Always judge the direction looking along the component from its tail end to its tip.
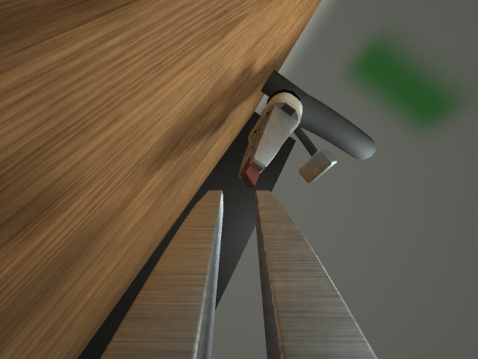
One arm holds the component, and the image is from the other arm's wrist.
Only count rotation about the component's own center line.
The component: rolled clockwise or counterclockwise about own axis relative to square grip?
counterclockwise

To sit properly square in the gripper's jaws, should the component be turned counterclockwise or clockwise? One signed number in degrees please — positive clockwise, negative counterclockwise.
+28
